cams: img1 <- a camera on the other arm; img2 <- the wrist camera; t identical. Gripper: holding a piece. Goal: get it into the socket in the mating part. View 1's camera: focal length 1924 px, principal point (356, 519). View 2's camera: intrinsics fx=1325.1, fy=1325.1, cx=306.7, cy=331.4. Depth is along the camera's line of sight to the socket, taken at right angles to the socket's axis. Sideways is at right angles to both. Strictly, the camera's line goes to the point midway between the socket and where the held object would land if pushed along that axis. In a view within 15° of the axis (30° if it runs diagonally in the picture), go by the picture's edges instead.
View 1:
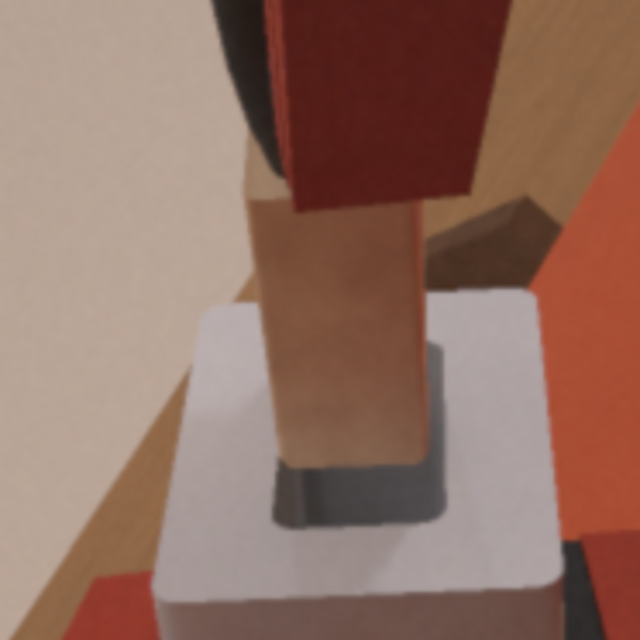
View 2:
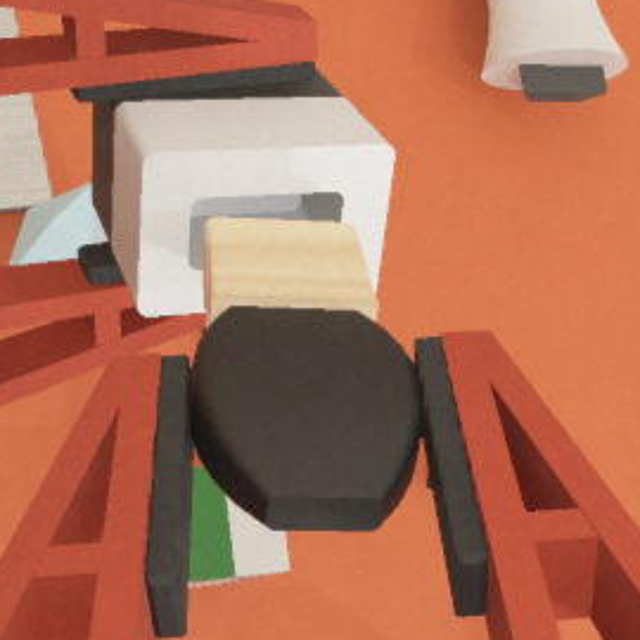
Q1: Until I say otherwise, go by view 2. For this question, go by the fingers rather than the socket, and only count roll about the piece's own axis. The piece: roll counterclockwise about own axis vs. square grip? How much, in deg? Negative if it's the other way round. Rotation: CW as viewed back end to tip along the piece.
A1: -9

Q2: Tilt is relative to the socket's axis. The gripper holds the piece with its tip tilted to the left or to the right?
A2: The tip is tilted to the right.

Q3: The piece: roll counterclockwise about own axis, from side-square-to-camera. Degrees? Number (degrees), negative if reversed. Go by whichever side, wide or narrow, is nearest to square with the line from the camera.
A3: -14

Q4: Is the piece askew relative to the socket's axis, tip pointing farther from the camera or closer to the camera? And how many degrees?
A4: 6° farther

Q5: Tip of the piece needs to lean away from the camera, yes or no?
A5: No
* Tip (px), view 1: (356, 357)
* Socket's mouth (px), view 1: (362, 428)
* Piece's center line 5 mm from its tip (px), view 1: (348, 271)
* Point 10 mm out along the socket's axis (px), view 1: (344, 230)
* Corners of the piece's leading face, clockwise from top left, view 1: (294, 262), (422, 257), (425, 463), (283, 468)
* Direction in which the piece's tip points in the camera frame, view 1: [0.06, 0.66, 0.75]
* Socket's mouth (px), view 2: (266, 230)
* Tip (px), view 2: (278, 248)
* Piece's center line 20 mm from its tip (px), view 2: (298, 365)
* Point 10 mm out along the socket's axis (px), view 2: (299, 280)
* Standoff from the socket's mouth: 3.7 mm
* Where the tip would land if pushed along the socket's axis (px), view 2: (266, 230)
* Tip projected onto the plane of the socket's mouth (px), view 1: (362, 428)
